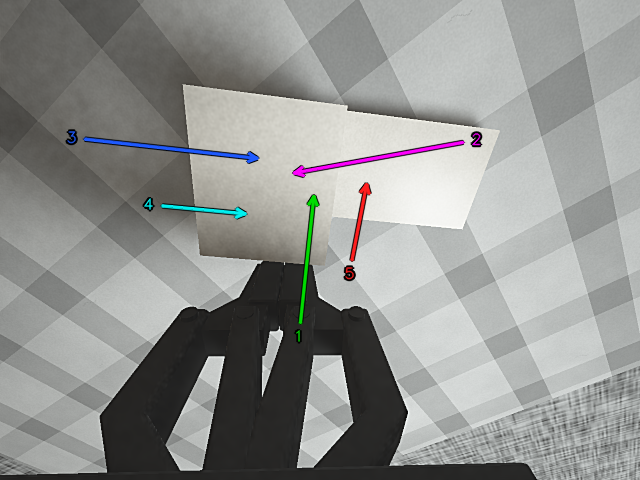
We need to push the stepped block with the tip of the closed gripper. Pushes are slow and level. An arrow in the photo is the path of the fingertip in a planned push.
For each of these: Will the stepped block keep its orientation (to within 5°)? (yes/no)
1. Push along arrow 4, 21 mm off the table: no
